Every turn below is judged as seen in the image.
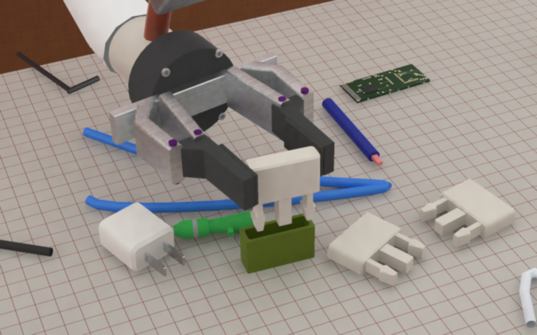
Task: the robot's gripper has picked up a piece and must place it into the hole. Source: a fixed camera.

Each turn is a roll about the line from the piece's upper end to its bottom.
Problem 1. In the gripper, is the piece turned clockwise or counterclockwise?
Clockwise
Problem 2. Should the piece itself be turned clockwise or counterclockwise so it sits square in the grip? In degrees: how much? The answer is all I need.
17 degrees counterclockwise
